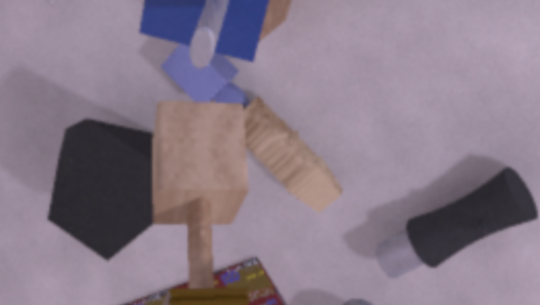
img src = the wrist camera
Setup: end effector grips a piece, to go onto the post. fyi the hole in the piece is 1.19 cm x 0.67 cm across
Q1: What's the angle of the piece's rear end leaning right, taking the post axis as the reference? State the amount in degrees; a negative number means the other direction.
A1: 17

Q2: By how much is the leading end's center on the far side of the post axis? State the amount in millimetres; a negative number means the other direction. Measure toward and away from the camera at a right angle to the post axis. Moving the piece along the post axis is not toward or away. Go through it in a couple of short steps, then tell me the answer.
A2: Leading end at [195, 125], post at [201, 49]
Gap along the axis ≈ 33.7 mm
Pushed straight on, it lands at [214, 60]
Its miss has a component of 6.6 px farther from the camera
Scale that way ≈ 3.82 px/mm
Offset = 6.6 / 3.82 = 1.7 mm
=> 1.7

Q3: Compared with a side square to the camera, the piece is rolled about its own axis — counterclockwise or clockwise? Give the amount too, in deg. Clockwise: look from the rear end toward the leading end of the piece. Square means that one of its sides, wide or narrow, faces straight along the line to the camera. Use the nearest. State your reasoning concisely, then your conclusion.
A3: Across its leading end, its midline runs from [154, 124] to [235, 126]
Square to the camera, that would run from [154, 126] to [236, 124]
So it's rolled about 7° clockwise
=> Clockwise, 7°

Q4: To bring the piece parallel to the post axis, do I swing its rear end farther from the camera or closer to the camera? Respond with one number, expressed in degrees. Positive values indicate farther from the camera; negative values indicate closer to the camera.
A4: -35
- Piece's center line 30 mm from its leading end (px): [200, 268]
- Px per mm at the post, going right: 4.2
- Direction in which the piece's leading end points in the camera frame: [-0.08, -0.94, 0.33]
